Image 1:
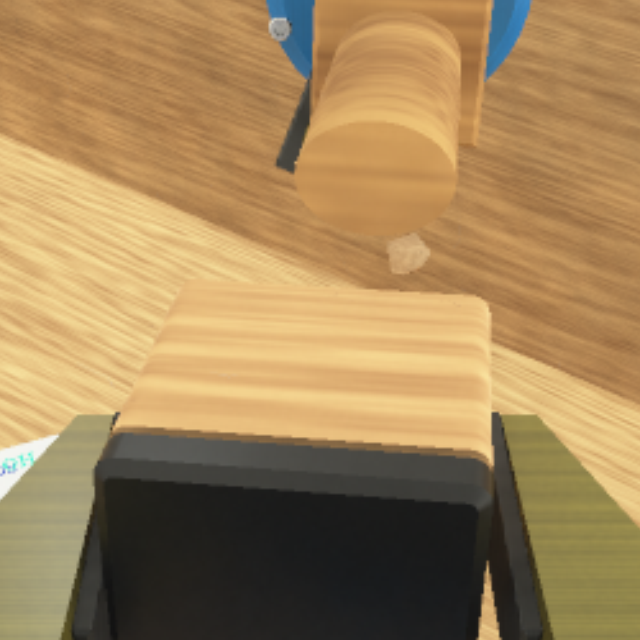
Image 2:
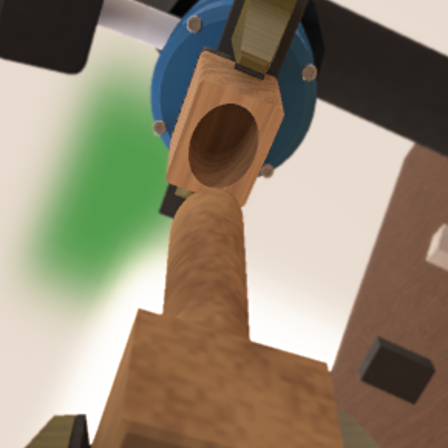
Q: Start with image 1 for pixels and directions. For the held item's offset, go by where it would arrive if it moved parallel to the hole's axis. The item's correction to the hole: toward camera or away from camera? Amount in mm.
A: Away from camera, 4.2 mm.

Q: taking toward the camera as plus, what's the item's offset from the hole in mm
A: +4.2 mm
